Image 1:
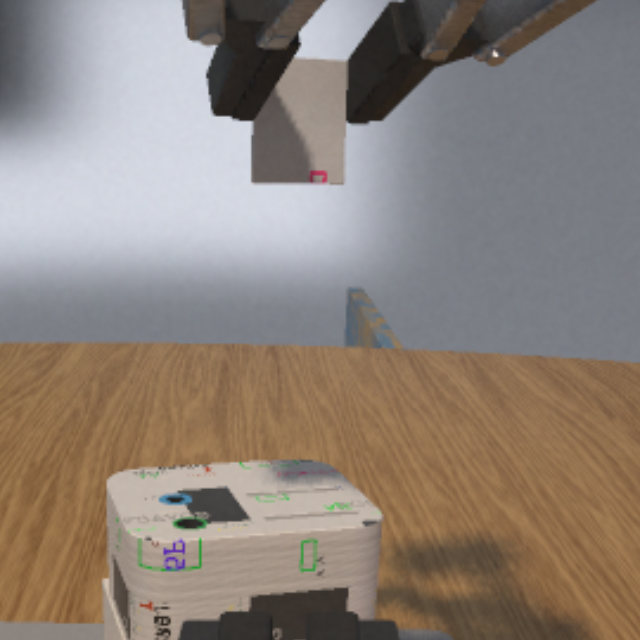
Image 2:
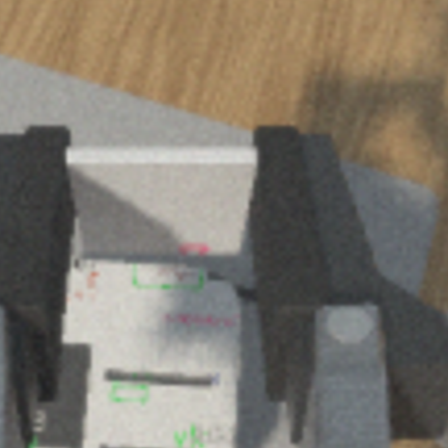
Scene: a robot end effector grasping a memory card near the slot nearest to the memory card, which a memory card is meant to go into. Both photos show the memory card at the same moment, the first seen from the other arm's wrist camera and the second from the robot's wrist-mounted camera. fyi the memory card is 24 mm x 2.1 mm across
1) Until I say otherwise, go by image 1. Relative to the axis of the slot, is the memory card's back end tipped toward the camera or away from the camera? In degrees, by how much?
2° away
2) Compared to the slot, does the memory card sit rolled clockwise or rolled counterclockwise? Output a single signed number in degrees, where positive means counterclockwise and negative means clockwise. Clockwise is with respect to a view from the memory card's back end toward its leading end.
4
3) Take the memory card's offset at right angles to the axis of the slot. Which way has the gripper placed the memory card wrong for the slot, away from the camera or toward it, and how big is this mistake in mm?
Away from the camera, 4 mm.
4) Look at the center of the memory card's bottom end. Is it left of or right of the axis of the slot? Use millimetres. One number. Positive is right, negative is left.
-1
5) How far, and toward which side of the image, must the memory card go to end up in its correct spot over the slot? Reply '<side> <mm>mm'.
right 1mm
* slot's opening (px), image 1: (292, 491)
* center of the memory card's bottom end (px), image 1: (298, 183)
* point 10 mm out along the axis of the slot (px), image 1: (293, 455)
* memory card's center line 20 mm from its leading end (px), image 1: (299, 105)
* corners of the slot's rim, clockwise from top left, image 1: (245, 492), (334, 486), (338, 490), (248, 496)
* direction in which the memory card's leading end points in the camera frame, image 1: [-0.02, 0.92, 0.38]
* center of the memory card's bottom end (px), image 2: (161, 246)
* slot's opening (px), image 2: (159, 377)
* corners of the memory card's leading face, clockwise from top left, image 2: (85, 240), (238, 240), (238, 252), (84, 252)
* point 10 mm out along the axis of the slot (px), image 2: (159, 369)
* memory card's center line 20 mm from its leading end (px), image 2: (161, 194)
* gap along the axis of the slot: 80 mm
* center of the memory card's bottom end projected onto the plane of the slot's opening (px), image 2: (160, 358)
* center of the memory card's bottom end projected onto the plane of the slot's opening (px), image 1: (287, 485)
